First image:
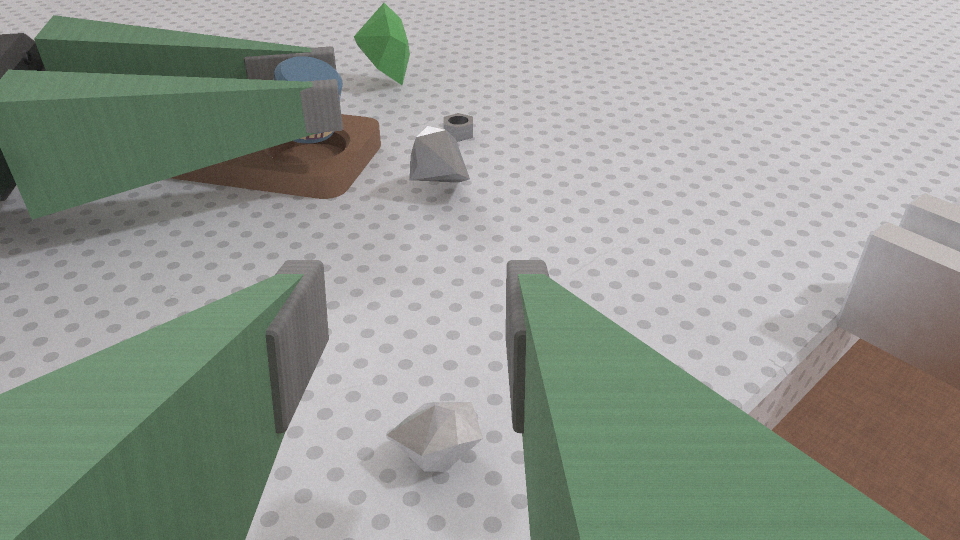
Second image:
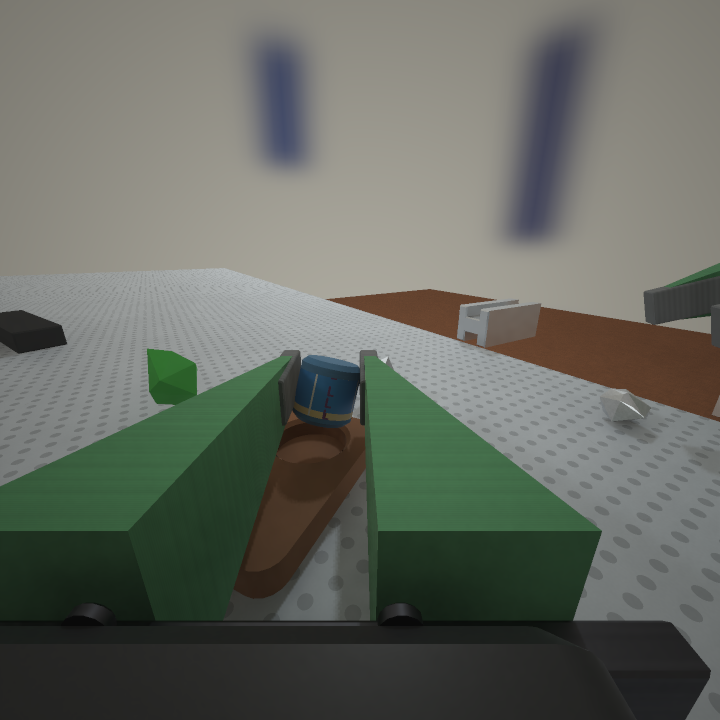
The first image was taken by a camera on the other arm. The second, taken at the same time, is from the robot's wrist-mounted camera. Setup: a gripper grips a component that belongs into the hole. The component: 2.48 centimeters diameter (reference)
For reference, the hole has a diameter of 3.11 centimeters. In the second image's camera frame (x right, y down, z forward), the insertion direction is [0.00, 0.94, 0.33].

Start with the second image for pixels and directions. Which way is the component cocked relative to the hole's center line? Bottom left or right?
left

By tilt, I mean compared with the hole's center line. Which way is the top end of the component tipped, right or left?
It's tipped right.

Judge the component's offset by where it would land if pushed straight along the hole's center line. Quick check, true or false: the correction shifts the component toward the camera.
False

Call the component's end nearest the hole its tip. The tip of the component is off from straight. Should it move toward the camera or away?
away

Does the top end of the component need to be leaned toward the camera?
Yes

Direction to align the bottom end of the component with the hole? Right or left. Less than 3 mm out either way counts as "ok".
left

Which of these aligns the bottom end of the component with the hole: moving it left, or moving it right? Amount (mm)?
left, 4.8 mm
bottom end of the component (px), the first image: (302, 126)
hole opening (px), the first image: (307, 142)
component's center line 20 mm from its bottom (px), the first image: (308, 84)
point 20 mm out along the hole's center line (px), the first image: (300, 96)
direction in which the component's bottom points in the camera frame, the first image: [-0.28, 0.65, 0.70]
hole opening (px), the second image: (310, 437)
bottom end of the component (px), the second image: (320, 418)
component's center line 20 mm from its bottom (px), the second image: (330, 372)
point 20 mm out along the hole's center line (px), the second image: (307, 395)
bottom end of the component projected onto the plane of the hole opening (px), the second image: (321, 438)
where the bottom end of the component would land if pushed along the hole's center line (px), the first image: (305, 148)
